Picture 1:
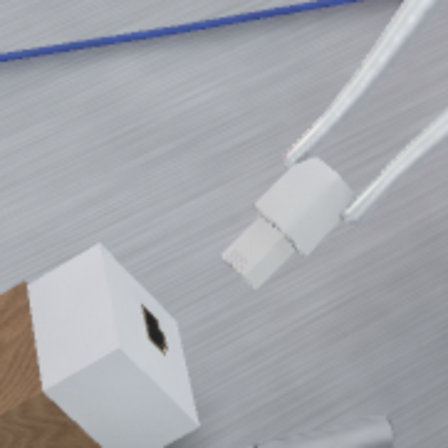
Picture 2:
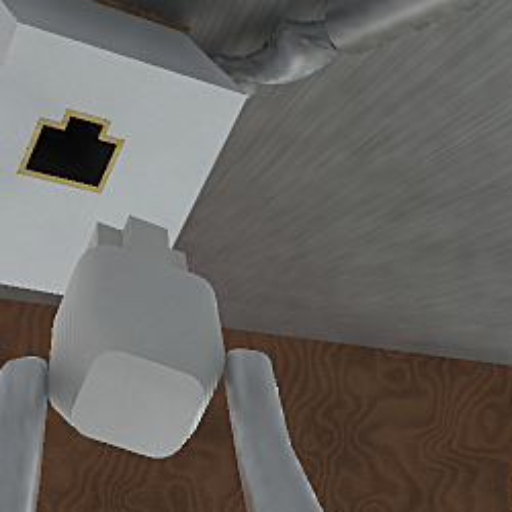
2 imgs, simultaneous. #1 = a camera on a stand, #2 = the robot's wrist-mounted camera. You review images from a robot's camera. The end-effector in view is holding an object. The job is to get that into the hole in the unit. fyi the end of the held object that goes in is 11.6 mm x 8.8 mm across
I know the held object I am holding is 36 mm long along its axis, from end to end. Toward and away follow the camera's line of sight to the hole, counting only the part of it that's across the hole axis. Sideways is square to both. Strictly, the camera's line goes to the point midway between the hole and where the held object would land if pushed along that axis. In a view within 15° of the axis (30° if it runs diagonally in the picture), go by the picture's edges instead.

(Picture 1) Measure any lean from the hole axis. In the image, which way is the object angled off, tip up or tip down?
Tip down
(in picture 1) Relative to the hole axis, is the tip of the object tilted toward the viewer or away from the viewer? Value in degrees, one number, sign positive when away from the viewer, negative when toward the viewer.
-18
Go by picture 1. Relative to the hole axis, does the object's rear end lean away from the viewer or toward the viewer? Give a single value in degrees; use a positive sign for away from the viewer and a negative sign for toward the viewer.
18
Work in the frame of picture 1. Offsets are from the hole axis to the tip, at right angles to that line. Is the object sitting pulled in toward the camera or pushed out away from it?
Pushed out away from the camera, 0.9 mm.
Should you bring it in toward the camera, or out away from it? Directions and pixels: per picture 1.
In toward the camera
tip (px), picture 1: (238, 273)
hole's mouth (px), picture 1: (153, 329)
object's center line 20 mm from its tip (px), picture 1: (291, 218)
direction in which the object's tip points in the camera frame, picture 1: [-0.71, 0.69, -0.14]
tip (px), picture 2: (131, 260)
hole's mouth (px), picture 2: (71, 156)
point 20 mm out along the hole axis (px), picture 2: (124, 229)
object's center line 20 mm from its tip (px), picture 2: (134, 332)
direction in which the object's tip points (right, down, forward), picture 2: [-0.04, -0.49, 0.87]
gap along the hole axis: 27.2 mm
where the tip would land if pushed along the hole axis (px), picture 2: (58, 157)
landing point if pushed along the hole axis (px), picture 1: (150, 323)
